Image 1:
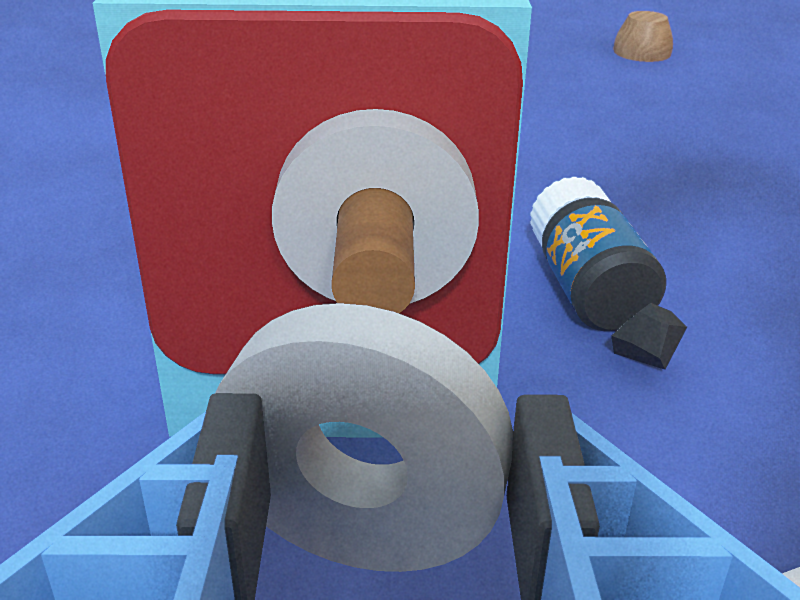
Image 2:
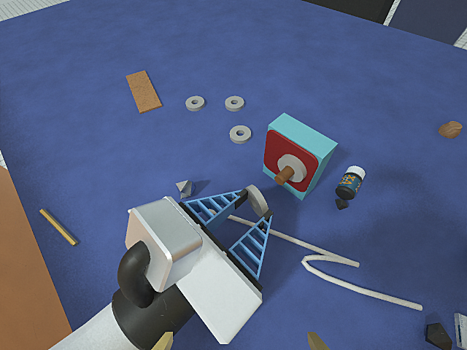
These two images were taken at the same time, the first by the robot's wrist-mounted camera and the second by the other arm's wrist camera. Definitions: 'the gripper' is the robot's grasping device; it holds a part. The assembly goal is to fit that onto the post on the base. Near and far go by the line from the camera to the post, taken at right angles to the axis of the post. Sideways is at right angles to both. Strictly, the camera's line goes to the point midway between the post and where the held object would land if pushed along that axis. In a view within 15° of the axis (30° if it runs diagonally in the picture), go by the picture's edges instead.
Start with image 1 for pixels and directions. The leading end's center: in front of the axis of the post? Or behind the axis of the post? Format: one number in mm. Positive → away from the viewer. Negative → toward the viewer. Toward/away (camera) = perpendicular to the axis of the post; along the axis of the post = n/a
-1.4
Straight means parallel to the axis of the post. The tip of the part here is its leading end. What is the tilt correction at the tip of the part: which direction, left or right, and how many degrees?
Left, 15°
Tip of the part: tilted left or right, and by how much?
Right by 15°
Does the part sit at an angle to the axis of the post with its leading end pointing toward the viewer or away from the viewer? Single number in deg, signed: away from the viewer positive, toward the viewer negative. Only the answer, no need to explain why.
-1
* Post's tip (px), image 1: (373, 286)
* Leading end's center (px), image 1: (369, 423)
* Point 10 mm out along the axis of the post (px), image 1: (371, 323)
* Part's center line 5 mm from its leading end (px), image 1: (357, 451)
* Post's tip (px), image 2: (278, 180)
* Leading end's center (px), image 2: (259, 199)
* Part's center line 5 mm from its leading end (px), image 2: (255, 201)
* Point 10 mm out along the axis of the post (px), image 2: (273, 186)
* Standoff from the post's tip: 33.5 mm
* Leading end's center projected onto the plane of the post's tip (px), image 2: (278, 180)
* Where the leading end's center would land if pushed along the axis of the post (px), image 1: (373, 278)
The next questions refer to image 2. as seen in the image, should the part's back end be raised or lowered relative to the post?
it should be lowered.
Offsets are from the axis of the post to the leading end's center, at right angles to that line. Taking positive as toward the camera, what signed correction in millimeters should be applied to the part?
-1.3 mm
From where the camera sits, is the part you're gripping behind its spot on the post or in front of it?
In front
